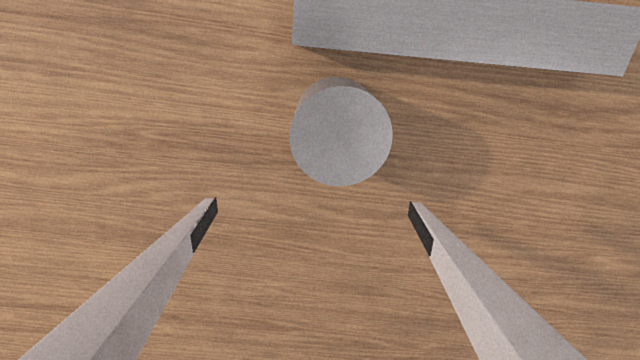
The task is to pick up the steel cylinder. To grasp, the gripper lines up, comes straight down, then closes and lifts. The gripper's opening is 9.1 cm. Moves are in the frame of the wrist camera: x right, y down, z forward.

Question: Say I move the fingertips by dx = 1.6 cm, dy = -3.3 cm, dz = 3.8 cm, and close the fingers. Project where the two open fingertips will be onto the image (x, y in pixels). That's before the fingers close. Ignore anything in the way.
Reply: [264, 143] and [416, 147]

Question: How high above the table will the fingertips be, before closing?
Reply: 6.9 cm

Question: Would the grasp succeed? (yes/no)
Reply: no
